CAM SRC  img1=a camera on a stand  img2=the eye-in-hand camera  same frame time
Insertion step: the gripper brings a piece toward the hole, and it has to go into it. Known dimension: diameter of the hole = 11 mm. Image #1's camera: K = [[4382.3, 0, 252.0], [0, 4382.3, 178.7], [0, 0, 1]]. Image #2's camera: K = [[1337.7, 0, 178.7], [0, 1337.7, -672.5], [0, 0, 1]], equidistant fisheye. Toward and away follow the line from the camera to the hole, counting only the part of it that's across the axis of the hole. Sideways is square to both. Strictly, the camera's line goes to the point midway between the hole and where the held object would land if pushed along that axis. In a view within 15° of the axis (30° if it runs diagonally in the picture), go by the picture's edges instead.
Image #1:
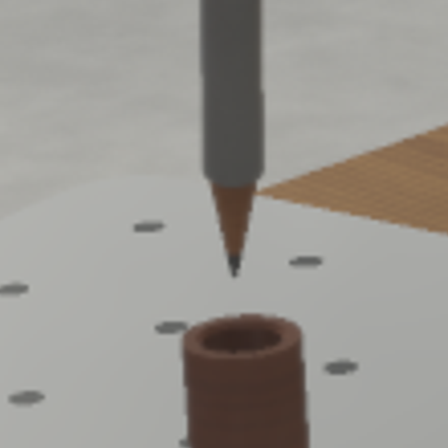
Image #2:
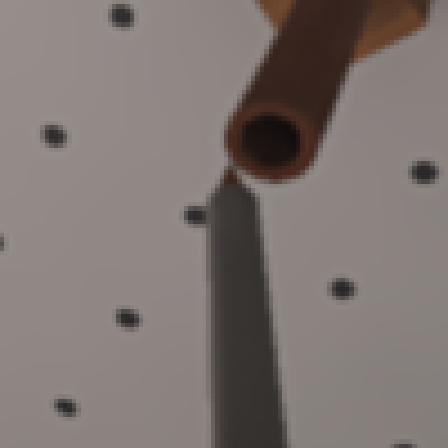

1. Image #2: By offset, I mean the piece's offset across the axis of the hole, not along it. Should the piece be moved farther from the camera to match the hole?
No
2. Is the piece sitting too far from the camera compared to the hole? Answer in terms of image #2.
Yes
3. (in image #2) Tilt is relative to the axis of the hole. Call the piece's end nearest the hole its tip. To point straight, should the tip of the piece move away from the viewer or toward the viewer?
toward
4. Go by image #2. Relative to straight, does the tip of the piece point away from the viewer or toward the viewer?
away
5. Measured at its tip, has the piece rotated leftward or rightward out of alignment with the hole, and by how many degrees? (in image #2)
Leftward, 11.1°
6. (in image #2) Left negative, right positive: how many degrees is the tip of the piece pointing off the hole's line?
-11.1°
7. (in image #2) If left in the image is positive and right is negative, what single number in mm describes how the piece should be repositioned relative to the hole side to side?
-4.6 mm
